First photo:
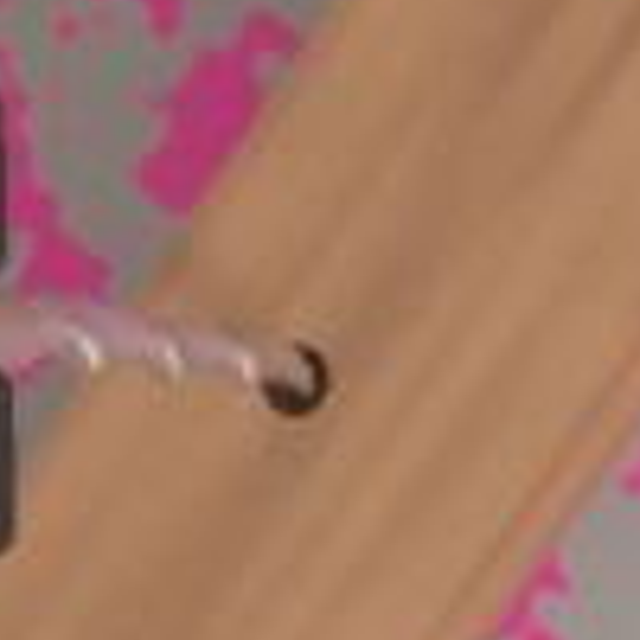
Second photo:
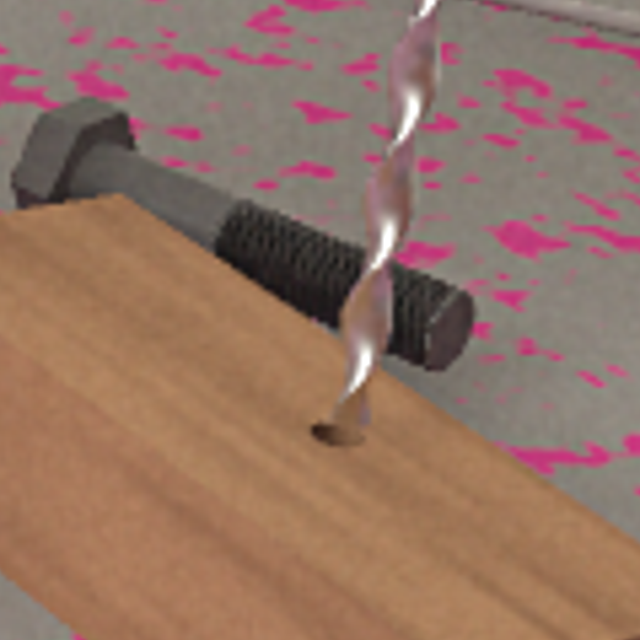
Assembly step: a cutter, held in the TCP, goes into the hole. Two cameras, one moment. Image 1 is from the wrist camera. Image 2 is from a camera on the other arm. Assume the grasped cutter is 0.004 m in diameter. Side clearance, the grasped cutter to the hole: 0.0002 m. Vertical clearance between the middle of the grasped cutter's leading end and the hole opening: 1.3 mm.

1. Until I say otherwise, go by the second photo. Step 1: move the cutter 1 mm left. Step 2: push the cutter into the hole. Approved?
Not yet. Swing the cutter's rear end 6.6° closer to the camera, pivoting on its leading end. Then make that move, and slide it straight in.
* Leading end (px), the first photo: (292, 367)
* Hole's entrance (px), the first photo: (294, 380)
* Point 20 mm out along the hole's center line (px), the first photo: (191, 357)
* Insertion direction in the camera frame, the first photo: [0.25, -0.10, 0.96]
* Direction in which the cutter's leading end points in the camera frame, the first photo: [0.36, -0.11, 0.93]
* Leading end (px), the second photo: (347, 422)
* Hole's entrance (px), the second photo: (337, 434)
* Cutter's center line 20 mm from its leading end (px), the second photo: (394, 175)
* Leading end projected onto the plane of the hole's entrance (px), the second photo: (345, 438)
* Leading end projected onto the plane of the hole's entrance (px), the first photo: (299, 369)

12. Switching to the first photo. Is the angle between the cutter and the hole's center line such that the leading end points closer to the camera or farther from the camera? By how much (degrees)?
6.1° closer

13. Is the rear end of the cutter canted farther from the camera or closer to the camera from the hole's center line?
Farther
